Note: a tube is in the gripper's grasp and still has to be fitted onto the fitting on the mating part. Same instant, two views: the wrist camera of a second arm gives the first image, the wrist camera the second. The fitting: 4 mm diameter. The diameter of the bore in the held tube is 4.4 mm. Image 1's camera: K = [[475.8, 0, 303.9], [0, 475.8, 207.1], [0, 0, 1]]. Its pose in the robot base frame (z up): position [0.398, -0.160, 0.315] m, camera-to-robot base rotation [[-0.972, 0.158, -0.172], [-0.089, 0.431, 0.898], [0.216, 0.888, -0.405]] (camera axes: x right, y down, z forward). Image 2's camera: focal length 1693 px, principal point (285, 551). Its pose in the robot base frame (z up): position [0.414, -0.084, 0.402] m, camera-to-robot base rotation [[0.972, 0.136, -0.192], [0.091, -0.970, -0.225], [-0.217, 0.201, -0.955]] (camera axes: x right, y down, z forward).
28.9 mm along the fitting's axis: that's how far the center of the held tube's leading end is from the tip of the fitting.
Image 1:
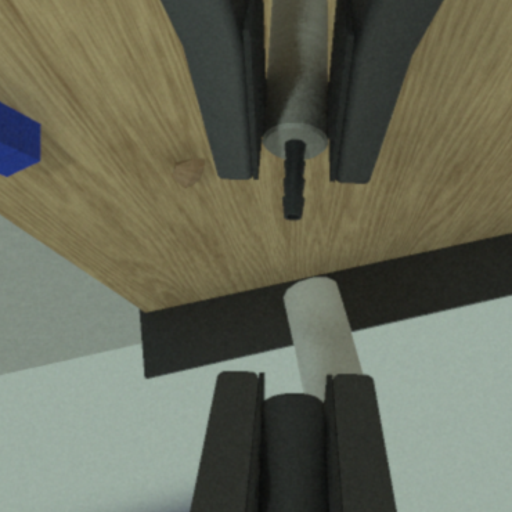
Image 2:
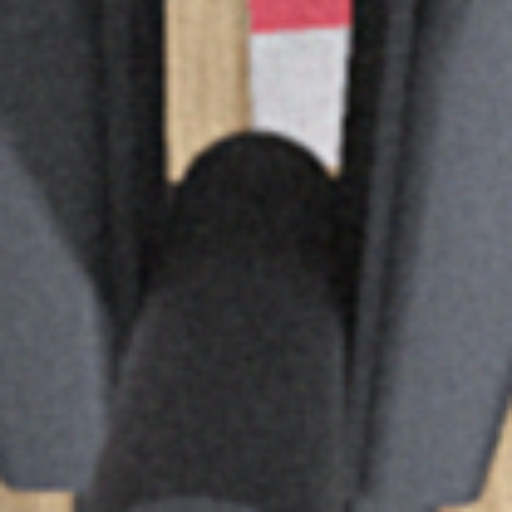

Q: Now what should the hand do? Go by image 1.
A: Tilt the tube's back end 2° to the left and 16° away from the viewer, pivoting on its leading end. Shift the tube 0.8 mm to the left and 1.4 mm toward the viewer. Then slide it straight on.
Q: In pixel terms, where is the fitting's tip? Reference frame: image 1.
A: (292, 217)
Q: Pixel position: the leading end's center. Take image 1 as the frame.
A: (292, 403)
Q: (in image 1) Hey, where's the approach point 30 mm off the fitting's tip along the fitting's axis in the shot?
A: (286, 410)
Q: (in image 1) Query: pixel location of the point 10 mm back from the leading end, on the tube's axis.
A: (293, 481)
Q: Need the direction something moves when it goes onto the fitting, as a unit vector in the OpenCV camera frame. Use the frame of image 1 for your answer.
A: [0.02, -0.90, 0.43]
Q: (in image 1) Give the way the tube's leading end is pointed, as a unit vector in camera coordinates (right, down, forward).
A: [-0.03, -0.75, 0.66]
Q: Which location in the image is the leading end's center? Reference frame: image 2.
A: (257, 210)
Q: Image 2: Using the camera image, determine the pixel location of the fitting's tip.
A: (267, 219)
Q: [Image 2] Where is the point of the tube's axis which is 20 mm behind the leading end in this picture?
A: (237, 350)
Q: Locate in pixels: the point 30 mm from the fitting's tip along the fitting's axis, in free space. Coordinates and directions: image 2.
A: (272, 239)
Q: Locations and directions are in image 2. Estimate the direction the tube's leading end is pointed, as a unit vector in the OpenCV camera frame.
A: [0.03, -0.48, 0.88]
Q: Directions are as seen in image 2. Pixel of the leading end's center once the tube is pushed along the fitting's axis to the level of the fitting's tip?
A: (257, 198)
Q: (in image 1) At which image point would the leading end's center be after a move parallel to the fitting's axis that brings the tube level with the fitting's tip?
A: (297, 220)
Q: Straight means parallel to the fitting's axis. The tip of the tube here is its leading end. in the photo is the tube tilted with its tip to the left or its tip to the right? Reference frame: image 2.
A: right
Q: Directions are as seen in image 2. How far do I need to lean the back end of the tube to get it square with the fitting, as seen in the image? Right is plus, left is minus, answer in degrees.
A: 3°
